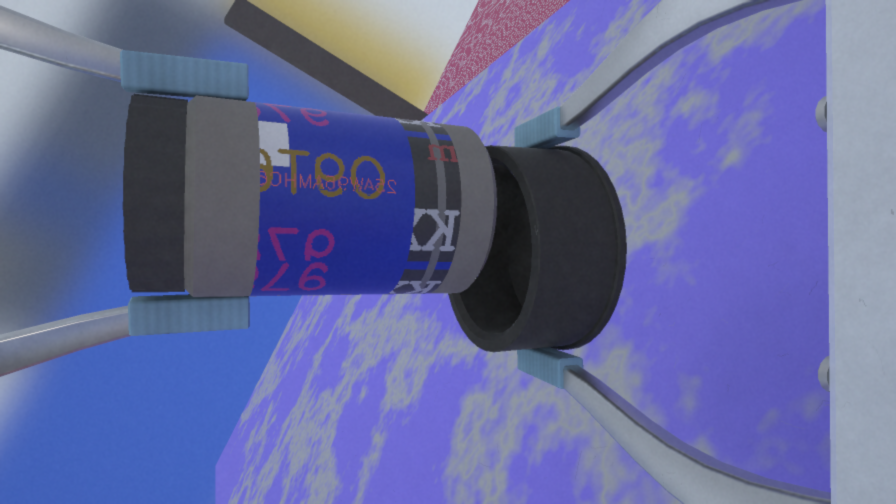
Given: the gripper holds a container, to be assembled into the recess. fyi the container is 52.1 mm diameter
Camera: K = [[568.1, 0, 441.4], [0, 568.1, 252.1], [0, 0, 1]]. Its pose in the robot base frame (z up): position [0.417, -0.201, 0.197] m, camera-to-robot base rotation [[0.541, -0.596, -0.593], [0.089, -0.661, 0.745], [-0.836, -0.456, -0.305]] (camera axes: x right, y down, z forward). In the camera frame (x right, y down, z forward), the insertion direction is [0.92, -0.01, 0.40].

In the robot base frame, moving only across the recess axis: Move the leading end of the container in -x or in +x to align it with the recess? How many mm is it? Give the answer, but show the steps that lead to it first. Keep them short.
Move down in the image ≈ 12.3 mm, along [-0.62, -0.63, -0.47]
Move away from the camera ≈ 0.3 mm, along [-0.74, 0.67, 0.07]
x: 12.3 × -0.62 + 0.3 × -0.74 = -7.8 mm
Answer: 7.8 mm -x
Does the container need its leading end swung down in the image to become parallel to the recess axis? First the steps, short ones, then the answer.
Leading end at [459, 210]
50 mm back along its center line: [299, 202]
If it were straight, that would be at [299, 208]
The difference has a component of 5.4 px up in the image
At about 3.56 px/mm, that's 5.4 / 3.56 = 1.5 mm
Its rear end leans asin(1.5 / 50) = 2° that way, so its leading end points down in the image
Answer: No
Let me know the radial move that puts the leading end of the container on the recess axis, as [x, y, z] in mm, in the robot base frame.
[-7.8, -7.6, -5.7]
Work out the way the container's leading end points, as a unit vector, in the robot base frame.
[0.25, 0.37, -0.90]
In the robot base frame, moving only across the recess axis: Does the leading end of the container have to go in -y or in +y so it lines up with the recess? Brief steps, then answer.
Move down in the image ≈ 12.3 mm, along [-0.62, -0.63, -0.47]
Move away from the camera ≈ 0.3 mm, along [-0.74, 0.67, 0.07]
y: 12.3 × -0.63 + 0.3 × 0.67 = -7.5 mm
Answer: -y
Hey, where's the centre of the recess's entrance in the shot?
[482, 249]
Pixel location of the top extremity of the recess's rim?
[483, 163]
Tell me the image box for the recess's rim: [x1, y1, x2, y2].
[448, 163, 527, 334]
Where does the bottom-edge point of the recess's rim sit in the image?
[482, 333]
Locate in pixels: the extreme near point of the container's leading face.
[496, 207]
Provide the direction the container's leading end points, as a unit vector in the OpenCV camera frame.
[0.92, 0.02, 0.40]
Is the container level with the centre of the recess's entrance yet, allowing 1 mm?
No
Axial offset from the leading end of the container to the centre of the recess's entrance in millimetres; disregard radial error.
8.3 mm
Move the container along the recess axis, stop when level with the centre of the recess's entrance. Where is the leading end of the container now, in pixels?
[483, 210]
